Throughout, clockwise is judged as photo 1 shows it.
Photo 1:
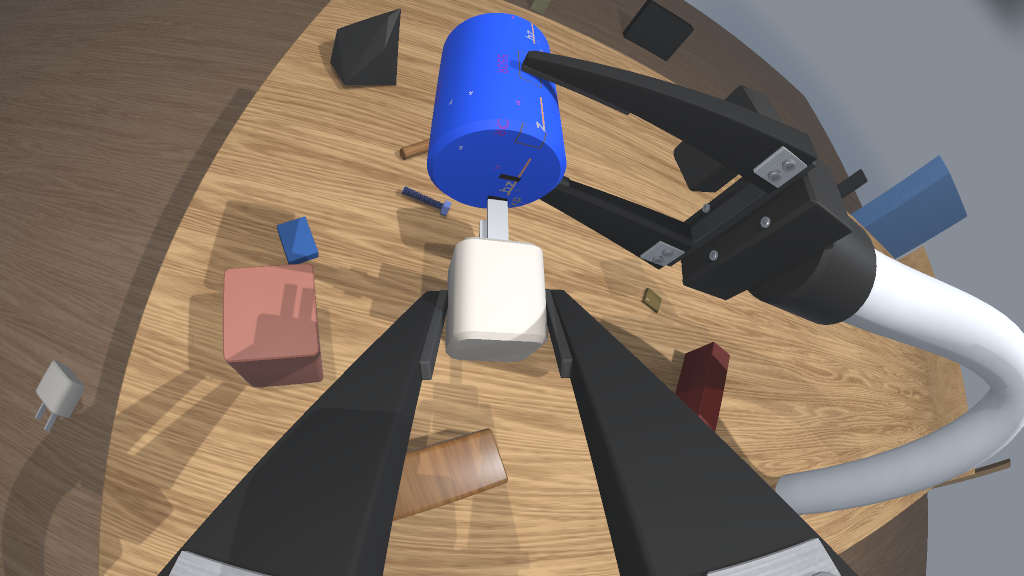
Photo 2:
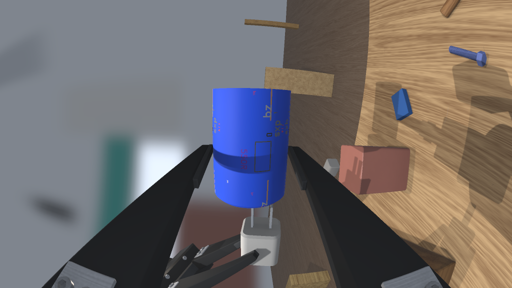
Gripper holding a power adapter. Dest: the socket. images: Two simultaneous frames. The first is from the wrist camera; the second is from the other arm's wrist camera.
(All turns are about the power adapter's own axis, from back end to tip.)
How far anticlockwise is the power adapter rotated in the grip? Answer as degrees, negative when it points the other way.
-13
